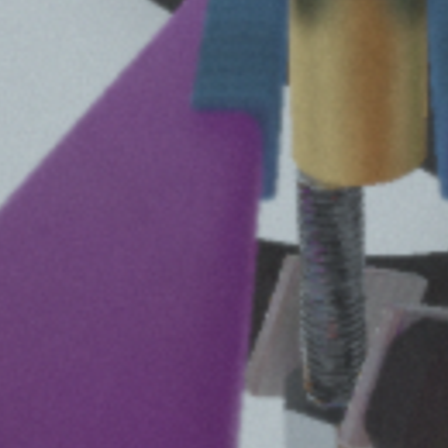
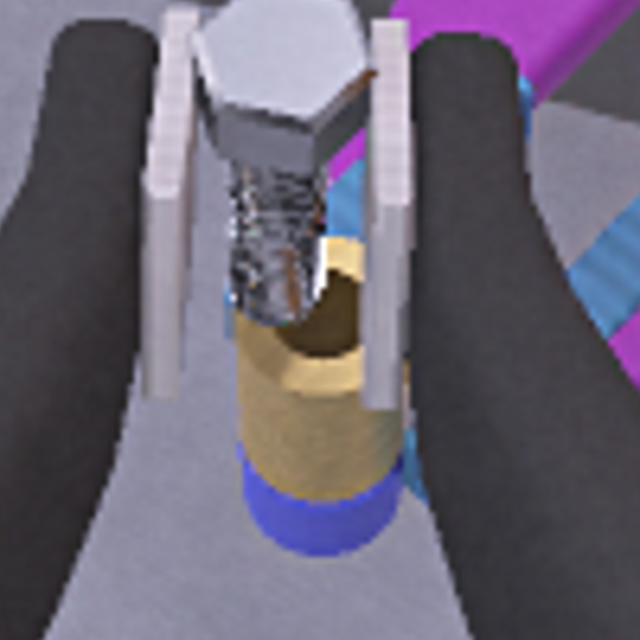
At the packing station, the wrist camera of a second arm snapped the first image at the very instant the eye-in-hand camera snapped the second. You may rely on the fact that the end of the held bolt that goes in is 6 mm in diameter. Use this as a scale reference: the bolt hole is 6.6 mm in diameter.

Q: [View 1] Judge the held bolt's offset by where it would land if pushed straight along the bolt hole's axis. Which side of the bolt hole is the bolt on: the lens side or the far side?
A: the far side

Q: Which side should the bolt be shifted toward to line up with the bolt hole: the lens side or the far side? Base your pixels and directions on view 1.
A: the lens side

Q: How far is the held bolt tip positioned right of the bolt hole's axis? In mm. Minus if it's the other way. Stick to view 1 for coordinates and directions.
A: -2

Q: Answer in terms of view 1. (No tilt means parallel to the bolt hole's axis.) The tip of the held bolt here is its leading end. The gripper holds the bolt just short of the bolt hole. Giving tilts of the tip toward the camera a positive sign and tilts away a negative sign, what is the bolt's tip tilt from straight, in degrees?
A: -2°

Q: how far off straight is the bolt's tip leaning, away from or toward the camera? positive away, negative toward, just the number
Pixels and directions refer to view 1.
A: +2°

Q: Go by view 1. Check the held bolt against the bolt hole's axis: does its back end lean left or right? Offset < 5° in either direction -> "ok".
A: ok
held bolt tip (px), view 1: x=329, y=169
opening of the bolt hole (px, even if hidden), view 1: x=358, y=150
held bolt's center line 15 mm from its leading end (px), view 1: x=333, y=315
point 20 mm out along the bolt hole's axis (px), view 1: x=358, y=344
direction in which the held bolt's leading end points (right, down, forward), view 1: [-0.02, -0.90, -0.43]
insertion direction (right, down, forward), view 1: [0.00, -0.89, -0.45]
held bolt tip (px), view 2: x=274, y=287
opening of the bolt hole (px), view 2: x=322, y=313
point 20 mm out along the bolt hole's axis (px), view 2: x=322, y=157
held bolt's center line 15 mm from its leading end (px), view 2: x=279, y=168
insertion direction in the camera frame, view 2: [0.02, 0.57, 0.82]
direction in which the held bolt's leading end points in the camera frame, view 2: [-0.01, 0.58, 0.81]
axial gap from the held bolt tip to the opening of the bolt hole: 3 mm
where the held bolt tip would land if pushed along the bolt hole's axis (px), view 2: x=275, y=308
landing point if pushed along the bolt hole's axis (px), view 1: x=329, y=140

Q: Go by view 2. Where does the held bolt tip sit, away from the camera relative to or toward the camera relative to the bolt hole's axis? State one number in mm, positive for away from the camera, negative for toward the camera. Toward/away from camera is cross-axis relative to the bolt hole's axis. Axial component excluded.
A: 0

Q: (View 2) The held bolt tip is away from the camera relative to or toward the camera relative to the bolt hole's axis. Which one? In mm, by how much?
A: 0 mm
